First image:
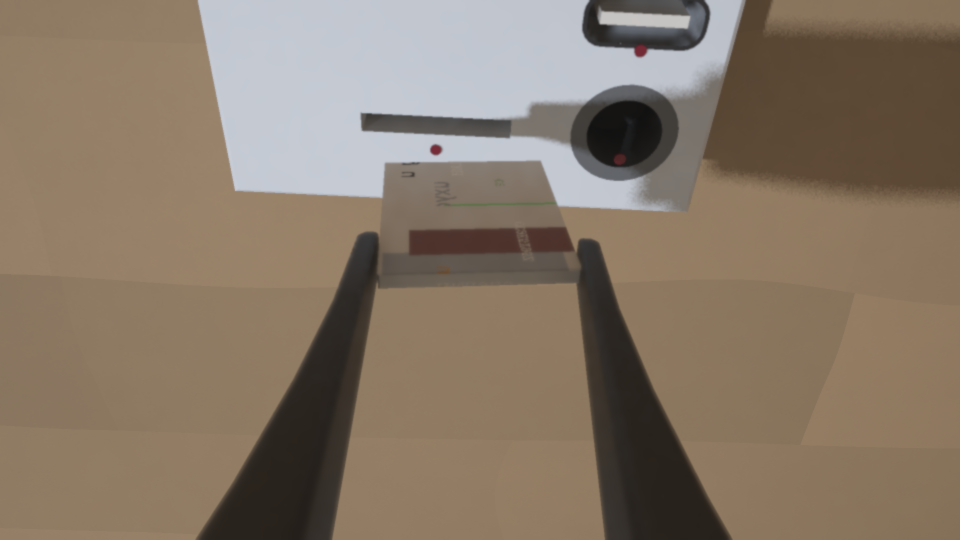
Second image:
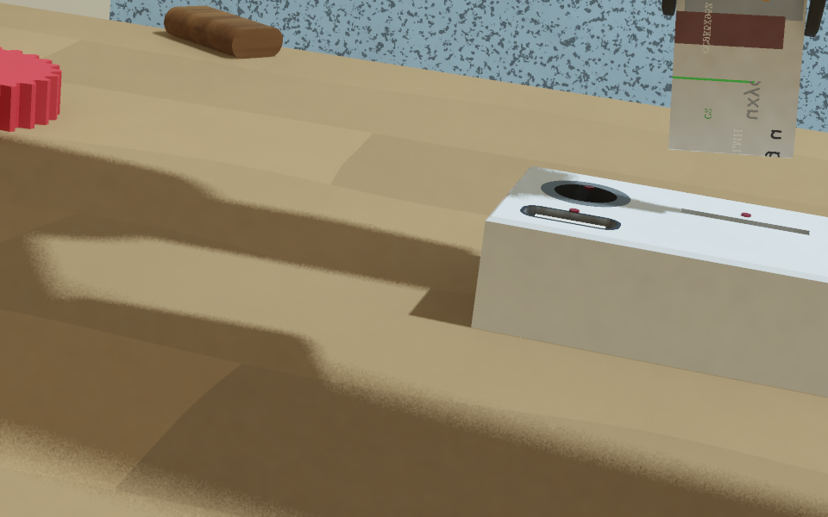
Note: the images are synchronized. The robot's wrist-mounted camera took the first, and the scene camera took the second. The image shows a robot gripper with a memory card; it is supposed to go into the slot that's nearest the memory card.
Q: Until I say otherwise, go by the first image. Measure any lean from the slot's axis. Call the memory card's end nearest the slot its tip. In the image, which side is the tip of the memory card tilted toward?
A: Left
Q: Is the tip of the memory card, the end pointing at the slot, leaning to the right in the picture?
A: No
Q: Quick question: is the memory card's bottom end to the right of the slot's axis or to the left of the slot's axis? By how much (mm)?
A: 5 mm right
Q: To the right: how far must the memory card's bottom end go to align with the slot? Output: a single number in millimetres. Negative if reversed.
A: -5
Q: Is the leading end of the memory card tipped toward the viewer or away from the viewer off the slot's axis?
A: away
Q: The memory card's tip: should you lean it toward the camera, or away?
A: toward
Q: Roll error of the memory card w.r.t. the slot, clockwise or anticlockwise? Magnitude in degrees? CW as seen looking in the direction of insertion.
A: 1.1 deg anticlockwise
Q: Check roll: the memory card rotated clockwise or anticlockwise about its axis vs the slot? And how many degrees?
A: 1.1 deg anticlockwise
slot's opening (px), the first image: (436,125)
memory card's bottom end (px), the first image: (463,167)
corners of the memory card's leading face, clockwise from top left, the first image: (384,162), (540,160), (539,172), (385,174)
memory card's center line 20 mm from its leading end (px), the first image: (472,229)
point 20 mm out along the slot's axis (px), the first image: (427,189)
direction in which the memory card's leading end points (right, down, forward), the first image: [-0.08, -0.53, 0.84]
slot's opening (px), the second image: (744,221)
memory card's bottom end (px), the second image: (730,152)
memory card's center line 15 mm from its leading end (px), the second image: (735,78)
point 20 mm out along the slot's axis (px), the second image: (762,123)
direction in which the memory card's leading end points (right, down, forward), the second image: [0.01, 0.92, 0.40]
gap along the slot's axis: 13 mm
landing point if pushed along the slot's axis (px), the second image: (718,217)
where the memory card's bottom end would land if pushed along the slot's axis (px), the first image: (466,126)
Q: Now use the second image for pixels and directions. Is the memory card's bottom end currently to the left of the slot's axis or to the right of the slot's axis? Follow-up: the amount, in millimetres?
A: 5 mm left
